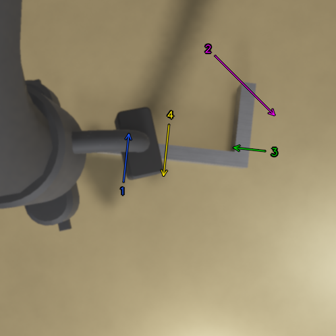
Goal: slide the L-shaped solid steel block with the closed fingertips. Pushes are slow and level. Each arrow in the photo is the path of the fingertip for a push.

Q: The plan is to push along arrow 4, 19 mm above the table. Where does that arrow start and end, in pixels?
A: From [169, 124] to [163, 175]

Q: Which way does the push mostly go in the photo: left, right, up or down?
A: down

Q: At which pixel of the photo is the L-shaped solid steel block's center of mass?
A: [189, 142]

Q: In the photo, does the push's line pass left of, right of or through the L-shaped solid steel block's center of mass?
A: Left of it

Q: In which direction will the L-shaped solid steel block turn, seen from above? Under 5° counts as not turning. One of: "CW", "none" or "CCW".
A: CCW
